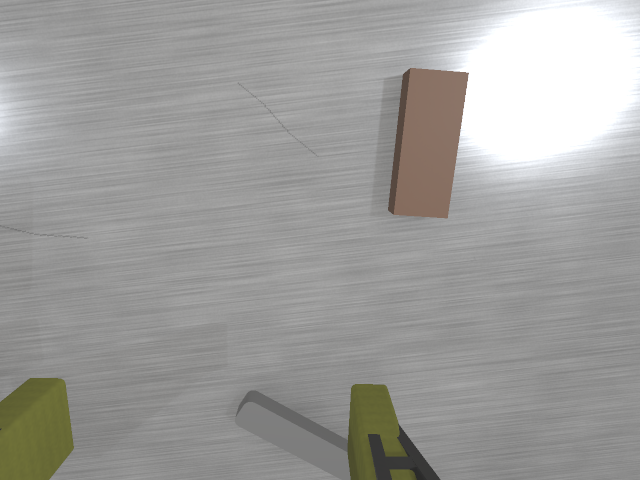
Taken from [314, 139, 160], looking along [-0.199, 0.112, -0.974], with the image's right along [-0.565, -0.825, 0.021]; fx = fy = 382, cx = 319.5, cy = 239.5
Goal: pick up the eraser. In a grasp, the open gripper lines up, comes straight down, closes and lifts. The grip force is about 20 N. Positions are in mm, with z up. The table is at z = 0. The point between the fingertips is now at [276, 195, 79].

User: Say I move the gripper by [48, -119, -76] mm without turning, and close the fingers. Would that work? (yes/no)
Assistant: no

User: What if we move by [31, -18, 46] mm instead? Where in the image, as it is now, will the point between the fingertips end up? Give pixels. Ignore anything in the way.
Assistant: [51, 415]

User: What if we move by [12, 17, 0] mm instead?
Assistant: [124, 417]
